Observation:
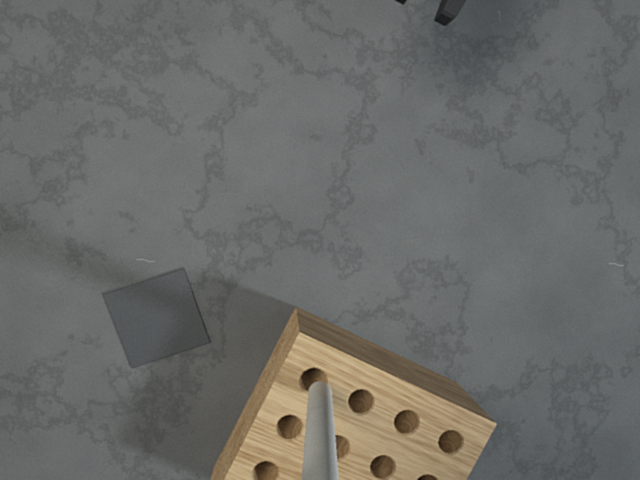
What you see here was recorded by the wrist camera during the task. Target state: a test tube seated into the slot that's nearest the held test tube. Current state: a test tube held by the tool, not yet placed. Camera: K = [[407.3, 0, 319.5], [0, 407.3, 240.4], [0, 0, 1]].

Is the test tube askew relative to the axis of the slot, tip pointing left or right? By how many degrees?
4° right
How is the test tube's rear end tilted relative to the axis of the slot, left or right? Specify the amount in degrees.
4° left
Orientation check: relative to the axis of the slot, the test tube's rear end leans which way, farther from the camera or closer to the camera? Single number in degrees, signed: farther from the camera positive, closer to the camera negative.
-7
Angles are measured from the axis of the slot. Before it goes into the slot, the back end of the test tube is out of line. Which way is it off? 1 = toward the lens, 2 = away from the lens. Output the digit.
1
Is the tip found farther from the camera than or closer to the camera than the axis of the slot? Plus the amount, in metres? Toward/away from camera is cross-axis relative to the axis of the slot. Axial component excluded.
0.0041 m farther
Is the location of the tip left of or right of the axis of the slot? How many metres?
0.0023 m right
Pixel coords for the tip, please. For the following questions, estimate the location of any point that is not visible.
[320, 392]
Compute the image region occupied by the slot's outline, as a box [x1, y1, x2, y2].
[300, 368, 326, 393]
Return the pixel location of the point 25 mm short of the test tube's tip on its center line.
[320, 413]
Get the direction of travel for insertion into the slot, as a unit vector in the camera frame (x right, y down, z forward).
[-0.09, -0.10, 0.99]
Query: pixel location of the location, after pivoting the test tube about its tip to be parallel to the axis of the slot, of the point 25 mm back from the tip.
[325, 418]
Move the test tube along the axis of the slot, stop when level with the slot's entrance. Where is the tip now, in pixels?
[319, 387]
